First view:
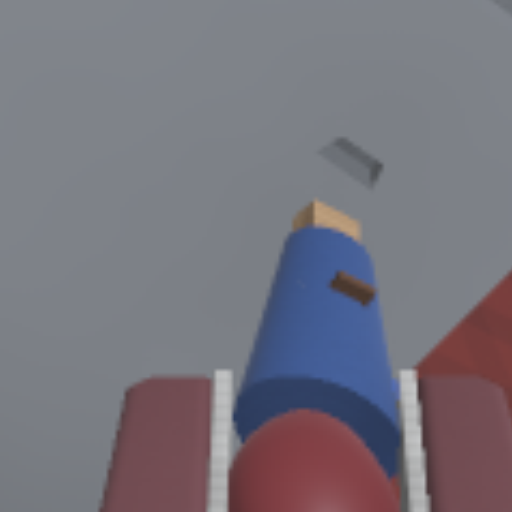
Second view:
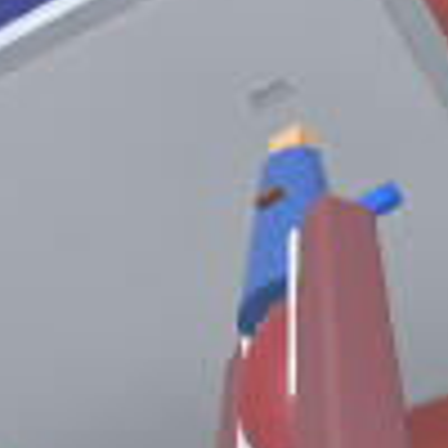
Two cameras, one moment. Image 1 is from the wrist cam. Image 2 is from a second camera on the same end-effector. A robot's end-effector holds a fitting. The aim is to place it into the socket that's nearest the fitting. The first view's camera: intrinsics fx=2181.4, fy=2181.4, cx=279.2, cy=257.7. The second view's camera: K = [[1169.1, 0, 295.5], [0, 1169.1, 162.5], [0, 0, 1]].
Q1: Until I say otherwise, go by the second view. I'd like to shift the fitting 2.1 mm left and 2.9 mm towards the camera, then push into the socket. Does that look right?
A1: No. Swing the fitting's back end 4° towards the camera, pivoting on its tip. Roll it 8° clockwise, as seen from its back end. Then make that move, and guide it straight in.
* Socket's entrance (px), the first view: (353, 161)
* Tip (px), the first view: (330, 220)
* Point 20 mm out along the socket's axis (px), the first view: (363, 294)
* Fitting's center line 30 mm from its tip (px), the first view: (317, 455)
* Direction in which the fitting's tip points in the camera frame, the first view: [0.05, -0.55, 0.83]
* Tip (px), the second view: (290, 135)
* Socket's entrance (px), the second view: (272, 95)
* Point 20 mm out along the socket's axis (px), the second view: (270, 198)
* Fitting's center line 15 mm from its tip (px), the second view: (292, 222)
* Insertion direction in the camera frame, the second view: [-0.01, -0.59, 0.81]
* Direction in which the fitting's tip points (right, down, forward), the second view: [-0.02, -0.64, 0.77]
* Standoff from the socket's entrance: 4.2 mm
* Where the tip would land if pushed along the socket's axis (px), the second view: (289, 115)
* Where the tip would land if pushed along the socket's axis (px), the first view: (329, 193)
